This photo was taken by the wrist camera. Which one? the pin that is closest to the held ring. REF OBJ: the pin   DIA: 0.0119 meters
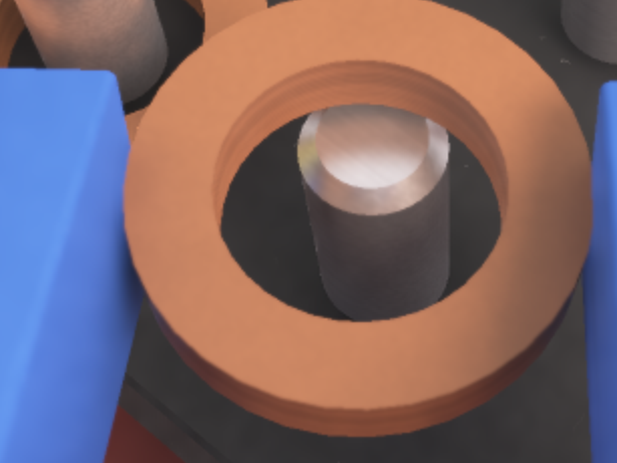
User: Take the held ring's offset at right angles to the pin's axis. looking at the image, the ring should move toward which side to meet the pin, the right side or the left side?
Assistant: the right side
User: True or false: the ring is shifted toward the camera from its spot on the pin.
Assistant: True
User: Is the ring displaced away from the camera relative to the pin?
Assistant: No
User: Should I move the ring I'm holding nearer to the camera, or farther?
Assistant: I should move it farther.
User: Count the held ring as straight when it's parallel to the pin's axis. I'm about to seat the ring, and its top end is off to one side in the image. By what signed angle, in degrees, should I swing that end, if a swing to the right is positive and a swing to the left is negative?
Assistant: -3°
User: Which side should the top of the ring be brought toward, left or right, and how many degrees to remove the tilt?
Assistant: Left, 3°
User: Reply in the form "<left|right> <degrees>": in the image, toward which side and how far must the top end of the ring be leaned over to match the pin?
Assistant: left 3
